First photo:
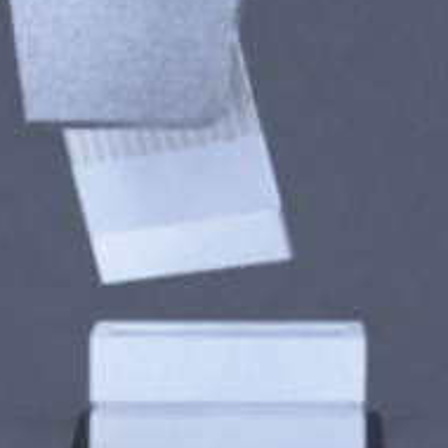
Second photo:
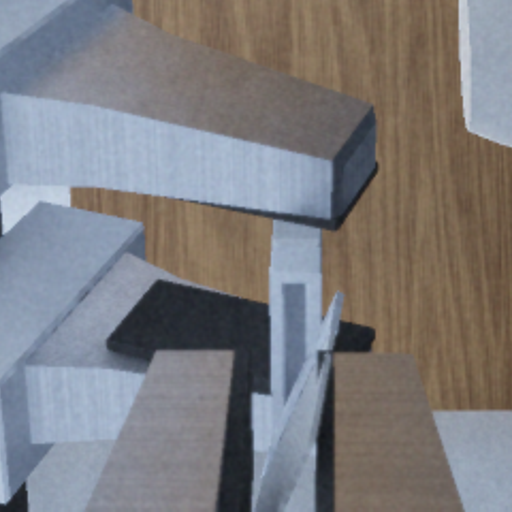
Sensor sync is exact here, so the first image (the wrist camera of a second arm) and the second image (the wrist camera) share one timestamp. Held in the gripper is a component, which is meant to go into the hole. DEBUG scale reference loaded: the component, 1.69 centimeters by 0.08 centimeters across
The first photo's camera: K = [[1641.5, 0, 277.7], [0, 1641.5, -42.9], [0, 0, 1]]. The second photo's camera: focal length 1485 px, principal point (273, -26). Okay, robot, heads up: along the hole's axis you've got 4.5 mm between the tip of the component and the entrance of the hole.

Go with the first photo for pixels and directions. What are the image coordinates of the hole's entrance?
(228, 330)
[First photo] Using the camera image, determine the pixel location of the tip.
(196, 269)
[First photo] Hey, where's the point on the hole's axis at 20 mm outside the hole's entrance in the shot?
(228, 77)
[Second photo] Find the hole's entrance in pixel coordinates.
(295, 358)
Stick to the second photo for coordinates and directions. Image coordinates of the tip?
(308, 364)
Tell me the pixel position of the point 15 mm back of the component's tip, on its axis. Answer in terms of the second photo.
(293, 429)
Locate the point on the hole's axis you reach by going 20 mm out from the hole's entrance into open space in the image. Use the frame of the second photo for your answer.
(291, 491)
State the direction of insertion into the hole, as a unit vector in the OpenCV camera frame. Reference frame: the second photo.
[0.04, -0.38, 0.93]
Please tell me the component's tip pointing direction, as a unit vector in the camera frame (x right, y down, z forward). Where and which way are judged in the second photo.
[0.11, -0.14, 0.98]
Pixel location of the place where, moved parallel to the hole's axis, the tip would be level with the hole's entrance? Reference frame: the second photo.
(308, 338)
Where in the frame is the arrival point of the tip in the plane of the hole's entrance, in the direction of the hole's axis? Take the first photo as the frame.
(196, 326)
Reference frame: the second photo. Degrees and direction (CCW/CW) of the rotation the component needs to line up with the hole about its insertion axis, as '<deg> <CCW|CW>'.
22 CCW
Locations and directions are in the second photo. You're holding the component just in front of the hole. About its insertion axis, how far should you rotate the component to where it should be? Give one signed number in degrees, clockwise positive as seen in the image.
-22°
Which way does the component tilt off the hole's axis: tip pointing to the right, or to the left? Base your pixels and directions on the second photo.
right
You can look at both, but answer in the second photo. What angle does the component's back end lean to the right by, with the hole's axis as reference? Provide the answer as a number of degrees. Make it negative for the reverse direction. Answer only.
-5
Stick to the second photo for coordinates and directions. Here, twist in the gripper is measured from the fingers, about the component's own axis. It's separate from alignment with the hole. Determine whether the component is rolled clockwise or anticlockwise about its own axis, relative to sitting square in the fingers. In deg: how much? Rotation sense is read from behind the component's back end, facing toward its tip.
23° clockwise
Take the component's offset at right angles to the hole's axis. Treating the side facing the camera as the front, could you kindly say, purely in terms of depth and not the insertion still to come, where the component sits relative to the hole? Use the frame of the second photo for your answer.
In front of it
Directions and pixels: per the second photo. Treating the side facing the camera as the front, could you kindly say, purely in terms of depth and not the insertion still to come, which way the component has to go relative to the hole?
Toward the back
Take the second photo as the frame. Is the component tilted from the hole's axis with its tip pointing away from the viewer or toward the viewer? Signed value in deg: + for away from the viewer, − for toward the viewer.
14
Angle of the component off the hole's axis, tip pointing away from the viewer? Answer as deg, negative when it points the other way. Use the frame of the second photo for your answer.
14
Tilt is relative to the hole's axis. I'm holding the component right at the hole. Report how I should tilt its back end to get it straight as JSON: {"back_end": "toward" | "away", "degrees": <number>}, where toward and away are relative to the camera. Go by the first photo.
{"back_end": "away", "degrees": 4}
